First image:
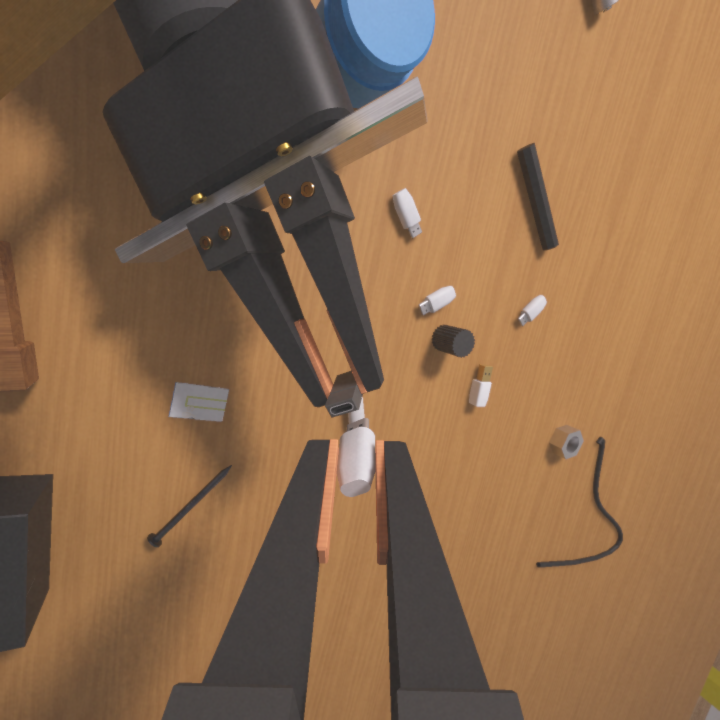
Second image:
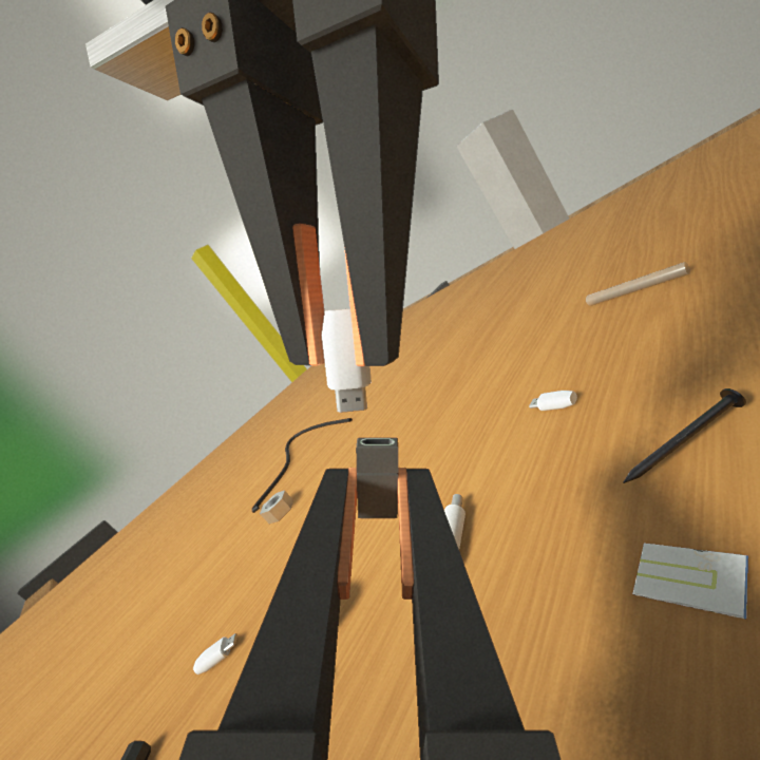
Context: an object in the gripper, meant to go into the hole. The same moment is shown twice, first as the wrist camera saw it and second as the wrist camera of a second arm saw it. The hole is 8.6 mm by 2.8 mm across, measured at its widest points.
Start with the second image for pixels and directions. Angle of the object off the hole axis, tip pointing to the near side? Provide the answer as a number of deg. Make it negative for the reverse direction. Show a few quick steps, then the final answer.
If it were straight, the object would be seen about 66° from end-on
It's seen about 73° from end-on
Its back end leans 73 - 66 = 7° to the far side, so its tip points to the near side
Answer: 7

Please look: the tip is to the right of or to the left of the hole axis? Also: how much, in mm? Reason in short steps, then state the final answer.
Tip at [352, 410], hole at [377, 441]
Gap along the axis ≈ 8.3 mm
Pushed straight in, it lands at [353, 437]
Its miss has a component of 23.9 px left
Scale that way ≈ 3.61 px/mm
Offset = 23.9 / 3.61 = 6.6 mm
Answer: Left, 6.6 mm

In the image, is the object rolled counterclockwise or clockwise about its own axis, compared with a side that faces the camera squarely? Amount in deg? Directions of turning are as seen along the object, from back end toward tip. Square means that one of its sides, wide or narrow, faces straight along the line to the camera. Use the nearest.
Clockwise, 3°

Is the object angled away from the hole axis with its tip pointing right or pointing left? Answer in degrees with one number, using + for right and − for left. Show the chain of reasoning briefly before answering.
Tip at [352, 410]
20 mm back along its center line: [345, 337]
If it were straight, that would be at [350, 338]
The difference has a component of 5.7 px left
At about 3.88 px/mm, that's 5.7 / 3.88 = 1.5 mm
Its back end leans asin(1.5 / 20) = 4° that way, so its tip points right
Answer: 4

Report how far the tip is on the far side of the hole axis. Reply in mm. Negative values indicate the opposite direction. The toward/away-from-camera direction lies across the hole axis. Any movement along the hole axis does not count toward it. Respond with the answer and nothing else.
2.9

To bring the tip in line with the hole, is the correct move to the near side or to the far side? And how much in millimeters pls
Near side, 2.9 mm

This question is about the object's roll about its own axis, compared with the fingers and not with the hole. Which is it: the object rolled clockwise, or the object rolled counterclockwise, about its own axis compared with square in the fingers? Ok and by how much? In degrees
Counterclockwise, 29°

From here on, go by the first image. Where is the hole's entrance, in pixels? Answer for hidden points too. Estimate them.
[341, 408]

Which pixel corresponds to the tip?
[357, 423]

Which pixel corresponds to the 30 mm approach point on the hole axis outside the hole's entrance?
[322, 467]

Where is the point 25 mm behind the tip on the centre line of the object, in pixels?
[355, 482]

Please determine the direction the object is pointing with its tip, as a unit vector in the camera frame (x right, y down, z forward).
[0.01, -0.54, 0.84]

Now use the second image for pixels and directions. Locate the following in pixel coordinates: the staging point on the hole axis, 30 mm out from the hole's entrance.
[376, 334]

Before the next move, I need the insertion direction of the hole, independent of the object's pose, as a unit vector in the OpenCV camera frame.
[0.00, 0.94, 0.34]

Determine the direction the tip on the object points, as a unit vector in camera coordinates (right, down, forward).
[0.08, 0.97, 0.23]

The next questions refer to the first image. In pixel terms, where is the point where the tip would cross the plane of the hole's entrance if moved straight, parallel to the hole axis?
[361, 409]
